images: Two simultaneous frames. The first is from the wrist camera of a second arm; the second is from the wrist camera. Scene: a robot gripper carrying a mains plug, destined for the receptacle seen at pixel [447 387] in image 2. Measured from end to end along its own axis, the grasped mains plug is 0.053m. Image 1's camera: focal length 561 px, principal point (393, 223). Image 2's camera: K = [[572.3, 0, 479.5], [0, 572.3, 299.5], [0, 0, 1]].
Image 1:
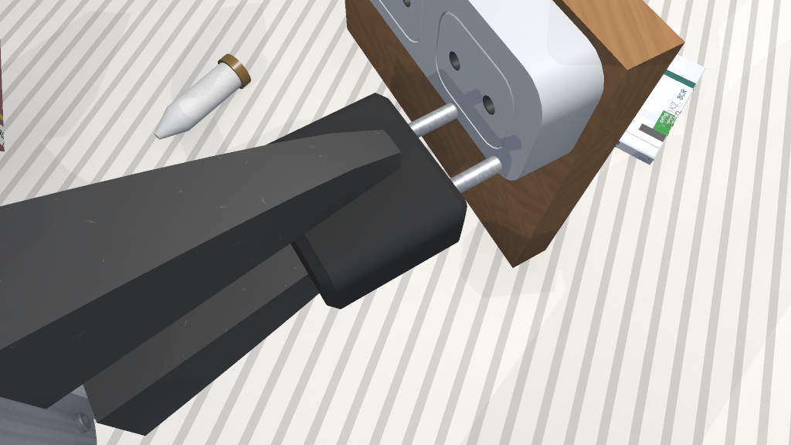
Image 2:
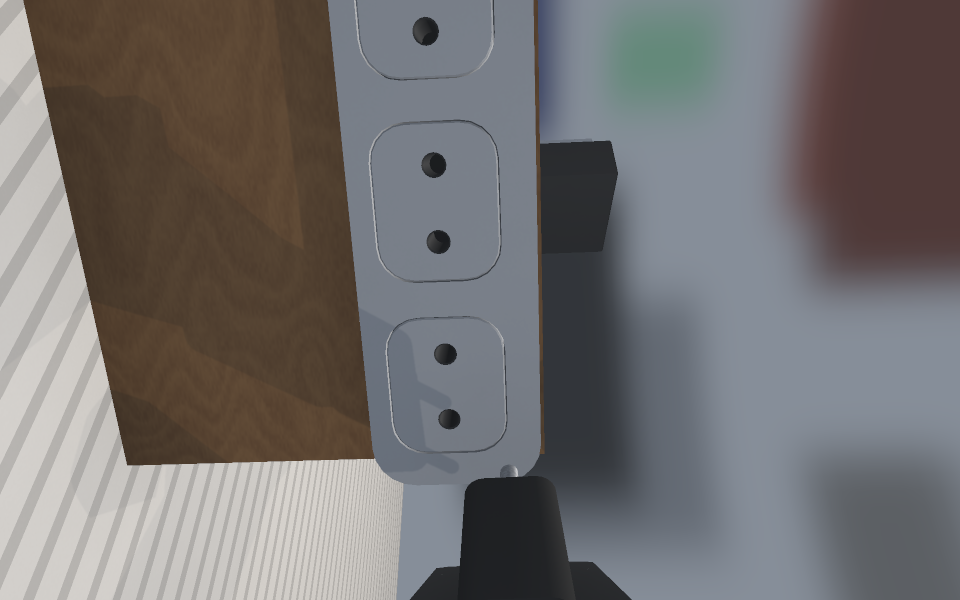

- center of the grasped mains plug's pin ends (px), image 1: (475, 135)
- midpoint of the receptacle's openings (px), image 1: (471, 82)
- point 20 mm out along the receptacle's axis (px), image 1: (413, 108)
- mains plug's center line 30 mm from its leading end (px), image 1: (373, 189)
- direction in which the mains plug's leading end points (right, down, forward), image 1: [0.85, -0.47, 0.24]
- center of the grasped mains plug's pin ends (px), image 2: (510, 503)
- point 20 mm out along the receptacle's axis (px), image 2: (441, 421)
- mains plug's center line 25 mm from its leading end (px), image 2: (514, 578)
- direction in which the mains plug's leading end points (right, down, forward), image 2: [0.02, -0.29, 0.96]
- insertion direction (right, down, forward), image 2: [0.02, -0.26, 0.97]
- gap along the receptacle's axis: 17 mm
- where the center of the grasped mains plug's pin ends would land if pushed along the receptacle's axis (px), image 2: (508, 467)
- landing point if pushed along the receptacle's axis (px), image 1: (531, 109)
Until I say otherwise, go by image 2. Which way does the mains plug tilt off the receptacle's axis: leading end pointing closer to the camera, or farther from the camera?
closer
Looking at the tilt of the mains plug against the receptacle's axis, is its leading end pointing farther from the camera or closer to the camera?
closer
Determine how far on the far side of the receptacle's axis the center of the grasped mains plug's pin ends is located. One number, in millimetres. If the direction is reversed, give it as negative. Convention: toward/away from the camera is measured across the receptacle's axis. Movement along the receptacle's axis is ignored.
23
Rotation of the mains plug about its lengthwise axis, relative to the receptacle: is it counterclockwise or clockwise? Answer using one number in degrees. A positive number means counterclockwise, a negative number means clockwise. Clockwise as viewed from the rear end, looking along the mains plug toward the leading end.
1.2
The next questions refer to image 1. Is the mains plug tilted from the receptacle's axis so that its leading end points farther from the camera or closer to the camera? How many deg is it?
farther, 1.1°
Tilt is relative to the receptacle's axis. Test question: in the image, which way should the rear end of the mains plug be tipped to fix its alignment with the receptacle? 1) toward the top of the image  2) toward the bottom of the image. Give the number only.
1
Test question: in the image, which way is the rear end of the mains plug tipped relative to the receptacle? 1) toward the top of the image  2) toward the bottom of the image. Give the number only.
2
